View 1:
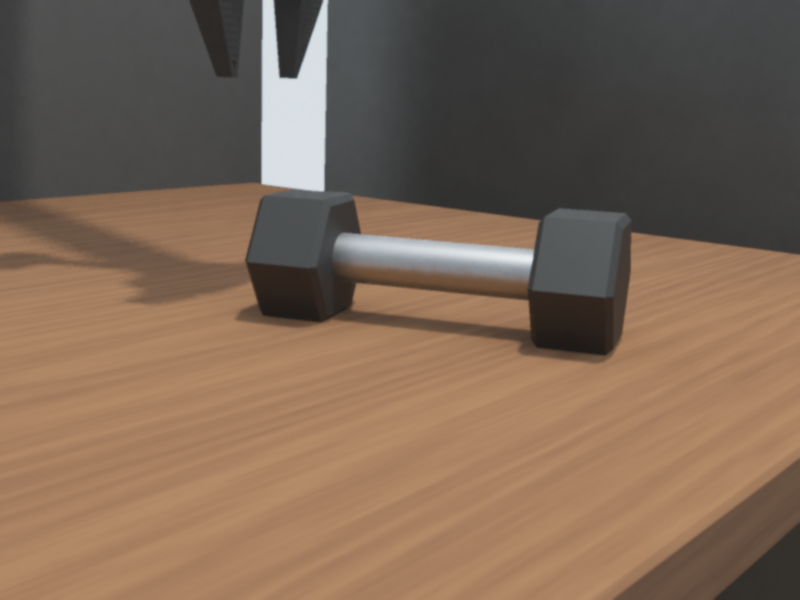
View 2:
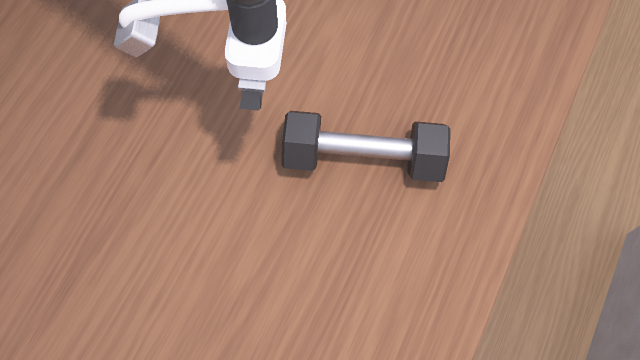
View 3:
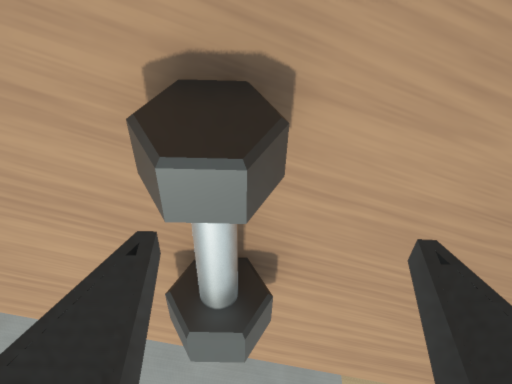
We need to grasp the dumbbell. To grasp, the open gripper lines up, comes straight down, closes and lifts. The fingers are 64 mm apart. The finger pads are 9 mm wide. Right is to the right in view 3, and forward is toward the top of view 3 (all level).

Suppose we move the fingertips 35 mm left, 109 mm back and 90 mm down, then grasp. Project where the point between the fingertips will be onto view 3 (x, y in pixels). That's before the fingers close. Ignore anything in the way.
(209, 237)

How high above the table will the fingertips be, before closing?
25 mm

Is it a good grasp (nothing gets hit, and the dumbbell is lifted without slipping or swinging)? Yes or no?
Yes

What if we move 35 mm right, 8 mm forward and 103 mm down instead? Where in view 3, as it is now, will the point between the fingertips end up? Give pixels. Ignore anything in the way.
(365, 26)

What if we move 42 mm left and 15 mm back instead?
(130, 279)
